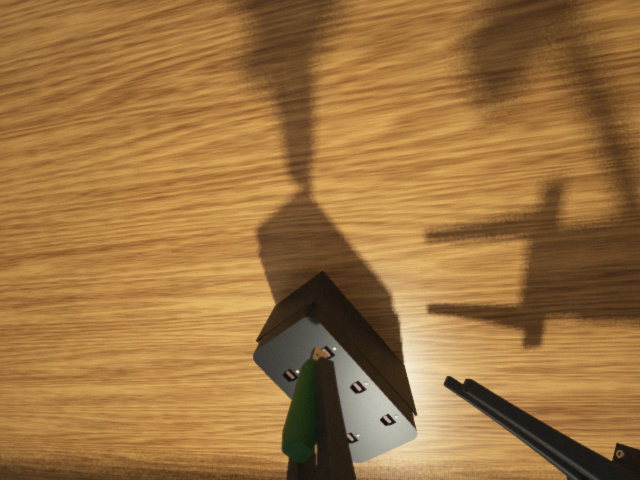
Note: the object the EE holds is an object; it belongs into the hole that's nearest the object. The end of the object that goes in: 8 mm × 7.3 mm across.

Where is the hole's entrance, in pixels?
(326, 353)
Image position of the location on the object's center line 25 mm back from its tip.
(310, 389)
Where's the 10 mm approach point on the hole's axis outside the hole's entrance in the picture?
(324, 365)
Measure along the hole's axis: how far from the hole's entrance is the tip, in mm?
12.9 mm
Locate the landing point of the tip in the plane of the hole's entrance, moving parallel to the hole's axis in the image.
(320, 339)
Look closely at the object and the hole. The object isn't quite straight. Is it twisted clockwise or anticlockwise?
anticlockwise
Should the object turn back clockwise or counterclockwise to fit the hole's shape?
clockwise
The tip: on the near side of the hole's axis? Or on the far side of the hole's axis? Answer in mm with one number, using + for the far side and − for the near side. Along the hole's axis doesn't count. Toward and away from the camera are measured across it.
-9.7
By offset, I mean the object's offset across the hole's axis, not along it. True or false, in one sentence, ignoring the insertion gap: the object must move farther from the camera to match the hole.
True, it must move farther from the camera.
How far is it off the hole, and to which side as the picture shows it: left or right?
4.6 mm to the left
